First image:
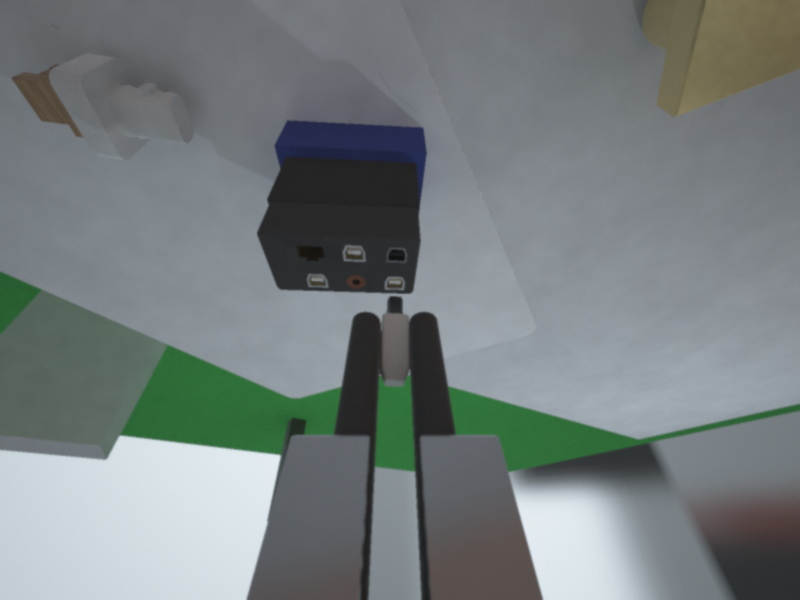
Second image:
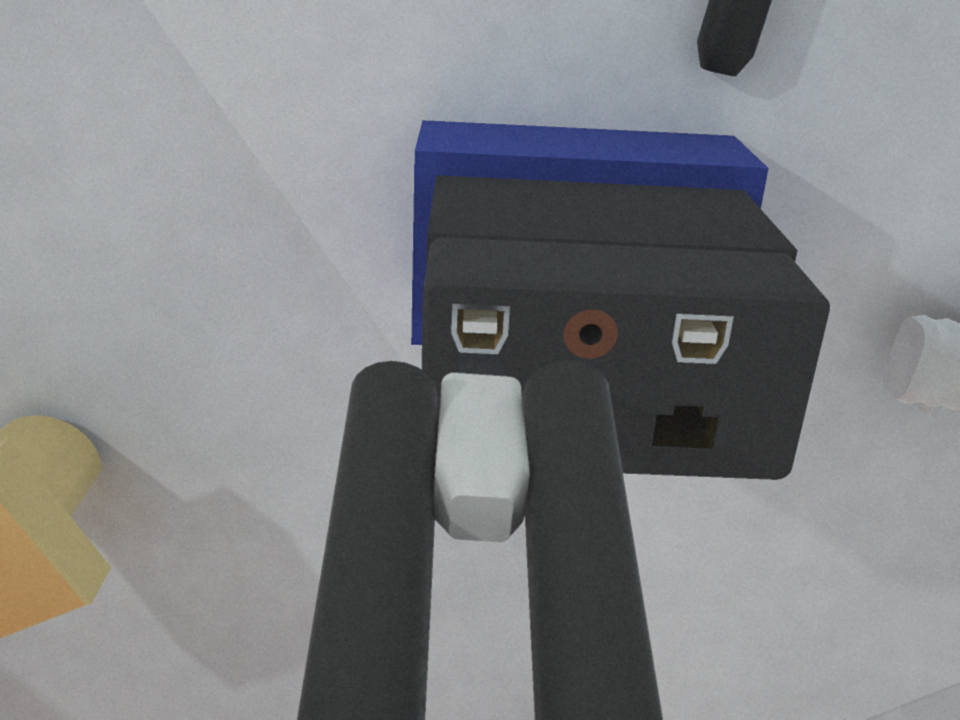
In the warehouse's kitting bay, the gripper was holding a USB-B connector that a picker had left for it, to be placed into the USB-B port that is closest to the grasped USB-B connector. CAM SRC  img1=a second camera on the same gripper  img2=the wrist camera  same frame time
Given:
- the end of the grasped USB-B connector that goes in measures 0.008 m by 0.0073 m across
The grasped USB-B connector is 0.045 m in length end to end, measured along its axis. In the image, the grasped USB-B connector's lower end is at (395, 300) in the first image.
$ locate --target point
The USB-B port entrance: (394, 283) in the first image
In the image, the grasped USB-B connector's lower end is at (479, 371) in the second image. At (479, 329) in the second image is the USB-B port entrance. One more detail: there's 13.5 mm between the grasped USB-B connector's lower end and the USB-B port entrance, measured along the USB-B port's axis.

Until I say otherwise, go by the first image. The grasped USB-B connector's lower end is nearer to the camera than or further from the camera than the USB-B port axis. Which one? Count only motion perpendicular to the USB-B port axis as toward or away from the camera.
nearer
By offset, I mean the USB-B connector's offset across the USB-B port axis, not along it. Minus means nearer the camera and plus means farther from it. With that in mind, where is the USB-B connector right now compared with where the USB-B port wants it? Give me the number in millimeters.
-2.0 mm
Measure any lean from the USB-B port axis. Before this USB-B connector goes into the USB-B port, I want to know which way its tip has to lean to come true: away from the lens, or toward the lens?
Away from the lens
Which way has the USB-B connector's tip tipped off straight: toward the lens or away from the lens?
Toward the lens, by 2°.
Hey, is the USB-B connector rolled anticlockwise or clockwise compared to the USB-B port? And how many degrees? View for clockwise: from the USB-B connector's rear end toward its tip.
clockwise, 2°
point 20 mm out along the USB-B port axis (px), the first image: (394, 312)
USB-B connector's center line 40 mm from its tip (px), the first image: (394, 372)
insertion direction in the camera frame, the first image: [0.00, -0.79, 0.61]
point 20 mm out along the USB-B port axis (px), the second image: (479, 379)
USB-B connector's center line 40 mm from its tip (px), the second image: (480, 499)
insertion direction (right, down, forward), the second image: [0.00, -0.45, 0.89]
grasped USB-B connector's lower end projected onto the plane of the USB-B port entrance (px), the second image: (479, 339)
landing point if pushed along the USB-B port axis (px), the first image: (395, 280)
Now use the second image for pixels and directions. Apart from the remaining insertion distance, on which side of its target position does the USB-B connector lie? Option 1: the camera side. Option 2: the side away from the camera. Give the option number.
2
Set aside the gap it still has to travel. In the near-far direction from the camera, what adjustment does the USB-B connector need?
Move it nearer the camera.
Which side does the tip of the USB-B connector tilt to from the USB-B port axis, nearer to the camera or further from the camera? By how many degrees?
further, 2°
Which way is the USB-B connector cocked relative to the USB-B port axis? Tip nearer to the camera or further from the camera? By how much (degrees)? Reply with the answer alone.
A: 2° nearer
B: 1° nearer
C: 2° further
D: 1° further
C
